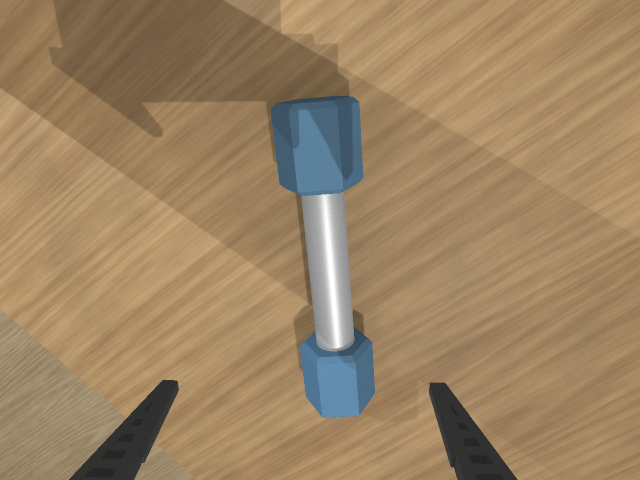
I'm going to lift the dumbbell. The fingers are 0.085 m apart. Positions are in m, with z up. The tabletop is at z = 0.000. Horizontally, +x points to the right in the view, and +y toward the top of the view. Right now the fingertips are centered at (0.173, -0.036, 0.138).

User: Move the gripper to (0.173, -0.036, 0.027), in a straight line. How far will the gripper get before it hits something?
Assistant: All the way
